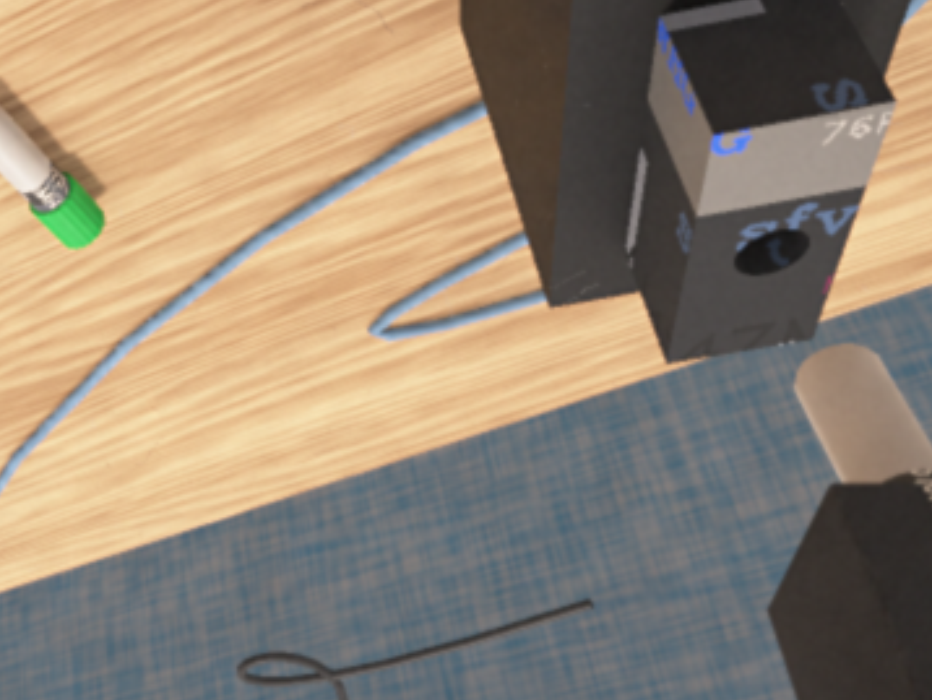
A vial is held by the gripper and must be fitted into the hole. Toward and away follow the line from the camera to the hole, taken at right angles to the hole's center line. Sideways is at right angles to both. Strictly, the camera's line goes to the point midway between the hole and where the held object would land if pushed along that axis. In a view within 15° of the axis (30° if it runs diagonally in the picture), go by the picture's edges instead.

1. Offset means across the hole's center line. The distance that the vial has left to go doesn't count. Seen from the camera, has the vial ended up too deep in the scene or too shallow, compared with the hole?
Too shallow
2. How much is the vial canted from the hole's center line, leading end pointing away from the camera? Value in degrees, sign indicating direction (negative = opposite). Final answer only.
13
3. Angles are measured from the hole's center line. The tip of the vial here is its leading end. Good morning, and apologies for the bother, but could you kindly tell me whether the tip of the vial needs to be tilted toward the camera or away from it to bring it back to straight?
Toward
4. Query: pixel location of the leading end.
(834,371)
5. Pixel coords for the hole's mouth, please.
(771,252)
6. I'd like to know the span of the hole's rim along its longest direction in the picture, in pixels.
80
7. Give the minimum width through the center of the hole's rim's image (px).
40
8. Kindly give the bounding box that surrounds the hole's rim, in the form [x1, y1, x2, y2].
[733, 228, 810, 275]
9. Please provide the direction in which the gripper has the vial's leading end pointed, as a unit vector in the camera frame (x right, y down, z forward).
[0.00, -0.67, 0.74]
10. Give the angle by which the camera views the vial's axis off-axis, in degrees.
49
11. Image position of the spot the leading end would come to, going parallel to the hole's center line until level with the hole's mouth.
(747,180)
